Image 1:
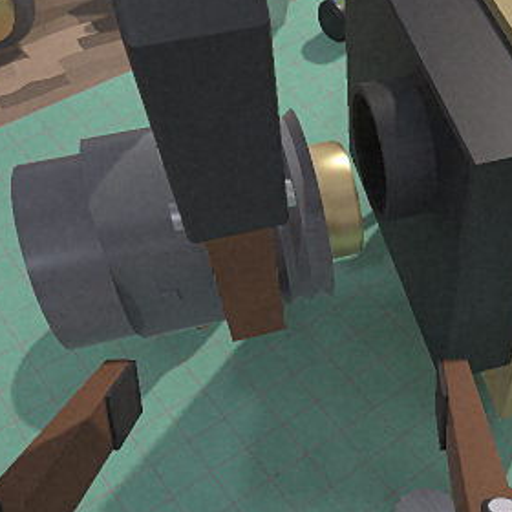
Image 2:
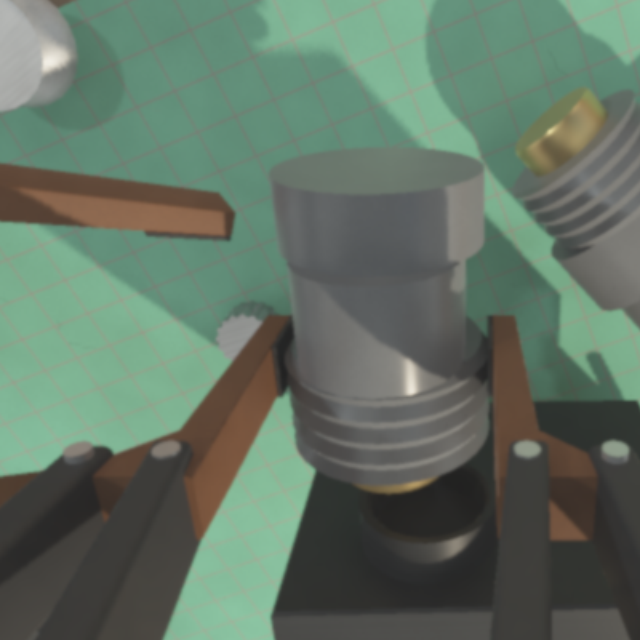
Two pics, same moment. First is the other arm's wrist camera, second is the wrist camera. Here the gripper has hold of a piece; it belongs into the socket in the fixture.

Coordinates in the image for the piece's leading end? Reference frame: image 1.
[348, 197]
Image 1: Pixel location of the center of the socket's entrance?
[368, 155]
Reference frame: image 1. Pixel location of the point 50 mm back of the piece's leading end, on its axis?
[161, 236]
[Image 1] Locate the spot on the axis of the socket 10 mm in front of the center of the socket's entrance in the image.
[333, 162]
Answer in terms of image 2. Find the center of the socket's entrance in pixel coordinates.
[428, 494]
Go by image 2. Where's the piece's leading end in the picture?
[395, 458]
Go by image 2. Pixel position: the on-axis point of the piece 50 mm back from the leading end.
[385, 285]
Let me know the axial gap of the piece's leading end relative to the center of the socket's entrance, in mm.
8.3 mm
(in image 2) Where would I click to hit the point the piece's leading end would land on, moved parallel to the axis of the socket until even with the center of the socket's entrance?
[396, 483]
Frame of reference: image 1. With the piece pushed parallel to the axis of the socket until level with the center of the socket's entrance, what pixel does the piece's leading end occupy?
[378, 190]
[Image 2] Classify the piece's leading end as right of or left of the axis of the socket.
Left
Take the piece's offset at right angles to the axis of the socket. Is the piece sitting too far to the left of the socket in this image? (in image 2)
Yes
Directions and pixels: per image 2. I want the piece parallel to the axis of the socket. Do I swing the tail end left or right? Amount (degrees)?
0°
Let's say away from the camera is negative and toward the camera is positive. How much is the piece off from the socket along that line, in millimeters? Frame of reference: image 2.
-5.6 mm
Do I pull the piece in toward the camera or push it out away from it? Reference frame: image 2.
Pull it in toward the camera, 5.6 mm.
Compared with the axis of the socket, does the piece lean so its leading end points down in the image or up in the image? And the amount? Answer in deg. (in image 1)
0°
